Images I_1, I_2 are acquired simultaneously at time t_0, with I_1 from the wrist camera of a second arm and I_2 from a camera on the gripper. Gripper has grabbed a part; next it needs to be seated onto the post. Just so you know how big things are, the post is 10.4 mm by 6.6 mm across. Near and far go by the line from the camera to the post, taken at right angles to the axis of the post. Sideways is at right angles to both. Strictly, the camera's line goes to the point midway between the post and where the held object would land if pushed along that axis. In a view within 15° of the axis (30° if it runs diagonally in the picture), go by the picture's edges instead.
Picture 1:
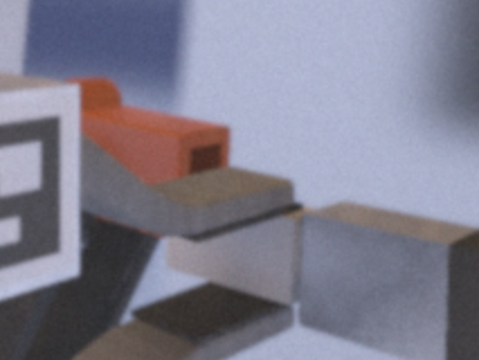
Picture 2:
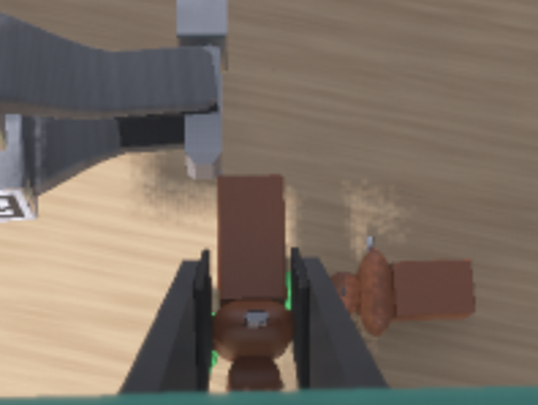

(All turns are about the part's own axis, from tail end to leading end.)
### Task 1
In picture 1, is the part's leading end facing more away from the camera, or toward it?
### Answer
toward
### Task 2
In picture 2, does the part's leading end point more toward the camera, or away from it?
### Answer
away
